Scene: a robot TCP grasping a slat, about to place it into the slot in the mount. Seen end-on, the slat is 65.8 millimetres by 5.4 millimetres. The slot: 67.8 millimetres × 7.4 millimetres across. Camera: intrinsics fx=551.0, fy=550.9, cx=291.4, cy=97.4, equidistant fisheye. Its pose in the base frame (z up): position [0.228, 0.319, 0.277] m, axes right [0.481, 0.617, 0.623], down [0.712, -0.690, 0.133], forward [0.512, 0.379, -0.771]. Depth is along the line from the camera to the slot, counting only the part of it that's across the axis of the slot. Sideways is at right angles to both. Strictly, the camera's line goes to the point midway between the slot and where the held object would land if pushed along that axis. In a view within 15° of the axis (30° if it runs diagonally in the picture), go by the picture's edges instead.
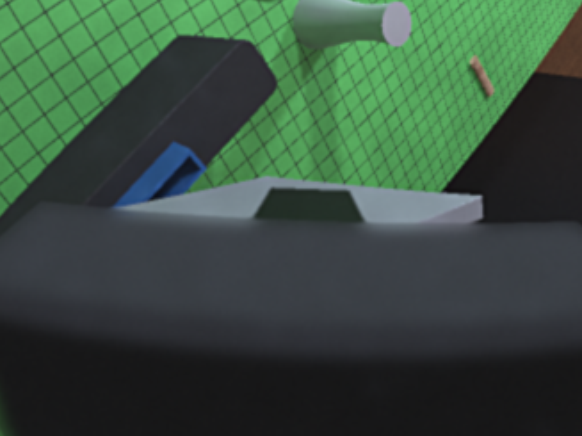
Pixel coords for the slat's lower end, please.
[187, 201]
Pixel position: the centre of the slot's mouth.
[130, 233]
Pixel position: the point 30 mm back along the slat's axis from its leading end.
[229, 212]
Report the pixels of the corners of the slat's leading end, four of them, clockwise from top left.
[94, 212], [266, 176], [268, 190], [97, 228]
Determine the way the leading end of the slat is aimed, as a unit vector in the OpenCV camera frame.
[-0.57, 0.06, 0.82]
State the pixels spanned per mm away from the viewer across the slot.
2.6
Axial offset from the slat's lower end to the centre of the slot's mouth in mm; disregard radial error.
4.8 mm
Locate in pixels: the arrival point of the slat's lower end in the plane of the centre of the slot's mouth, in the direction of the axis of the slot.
[181, 197]
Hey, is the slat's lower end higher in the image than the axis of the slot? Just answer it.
Yes
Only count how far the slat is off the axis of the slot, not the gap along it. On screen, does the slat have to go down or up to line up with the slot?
Down
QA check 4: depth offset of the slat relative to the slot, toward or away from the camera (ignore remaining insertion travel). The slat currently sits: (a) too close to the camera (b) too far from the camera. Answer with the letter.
b
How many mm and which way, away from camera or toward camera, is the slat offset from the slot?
7.9 mm away from the camera.
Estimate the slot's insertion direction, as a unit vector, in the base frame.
[0.00, 0.00, -1.00]
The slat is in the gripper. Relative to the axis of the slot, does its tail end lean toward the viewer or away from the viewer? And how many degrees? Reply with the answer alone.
Toward, 10°
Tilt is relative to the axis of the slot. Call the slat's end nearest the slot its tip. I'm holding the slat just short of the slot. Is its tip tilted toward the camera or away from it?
Away from the camera.
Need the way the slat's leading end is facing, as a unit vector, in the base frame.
[0.18, -0.09, -0.98]
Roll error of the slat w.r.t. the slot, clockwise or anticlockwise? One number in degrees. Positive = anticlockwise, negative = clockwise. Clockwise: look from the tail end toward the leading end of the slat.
-38
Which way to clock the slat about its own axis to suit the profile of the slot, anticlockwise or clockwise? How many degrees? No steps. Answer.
Anticlockwise, 38°
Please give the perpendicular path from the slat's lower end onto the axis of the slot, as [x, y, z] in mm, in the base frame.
[-5.3, -21.5, 0.0]
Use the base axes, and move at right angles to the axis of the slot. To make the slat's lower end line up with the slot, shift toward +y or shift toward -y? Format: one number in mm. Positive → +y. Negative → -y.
-21.5
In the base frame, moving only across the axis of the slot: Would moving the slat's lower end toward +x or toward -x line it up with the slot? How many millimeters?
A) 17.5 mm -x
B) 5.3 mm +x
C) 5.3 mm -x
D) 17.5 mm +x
C
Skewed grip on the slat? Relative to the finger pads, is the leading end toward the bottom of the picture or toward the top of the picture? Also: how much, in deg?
Down, 14°
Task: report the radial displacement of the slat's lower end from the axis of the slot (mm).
22.1 mm
